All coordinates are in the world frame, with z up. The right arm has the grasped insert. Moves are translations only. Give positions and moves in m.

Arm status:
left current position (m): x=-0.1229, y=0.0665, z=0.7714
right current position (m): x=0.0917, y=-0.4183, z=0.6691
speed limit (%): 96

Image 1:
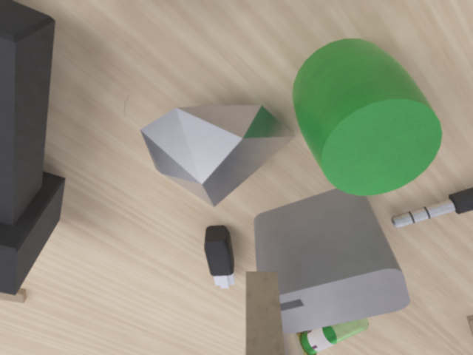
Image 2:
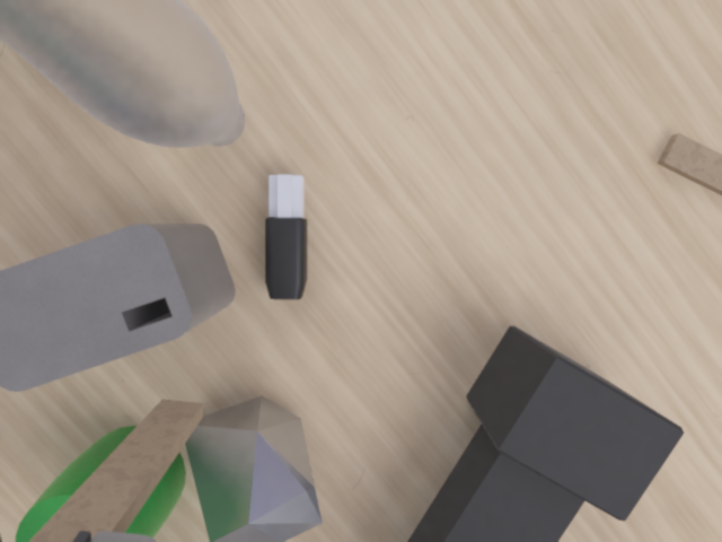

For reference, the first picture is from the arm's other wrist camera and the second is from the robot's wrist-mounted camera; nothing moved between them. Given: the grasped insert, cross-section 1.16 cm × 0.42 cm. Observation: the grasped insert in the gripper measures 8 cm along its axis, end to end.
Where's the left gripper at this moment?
x=-0.1229, y=0.0665, z=0.7714
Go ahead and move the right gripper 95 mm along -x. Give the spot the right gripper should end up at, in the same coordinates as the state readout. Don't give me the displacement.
x=-0.0033, y=-0.4183, z=0.6691
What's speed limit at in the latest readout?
96%
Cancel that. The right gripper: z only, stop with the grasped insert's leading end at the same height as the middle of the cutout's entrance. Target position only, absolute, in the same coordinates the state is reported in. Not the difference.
x=0.0917, y=-0.4183, z=0.6674
